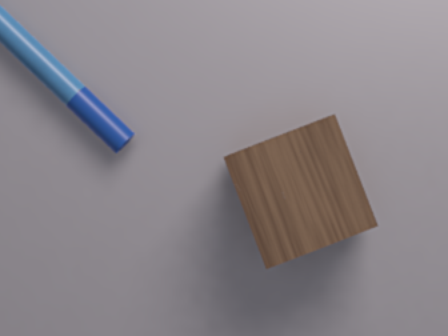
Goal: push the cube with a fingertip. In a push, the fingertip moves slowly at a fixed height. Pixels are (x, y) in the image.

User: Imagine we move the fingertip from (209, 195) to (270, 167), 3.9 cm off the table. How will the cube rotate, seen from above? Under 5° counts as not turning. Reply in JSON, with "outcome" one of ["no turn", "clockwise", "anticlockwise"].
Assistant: {"outcome": "clockwise"}
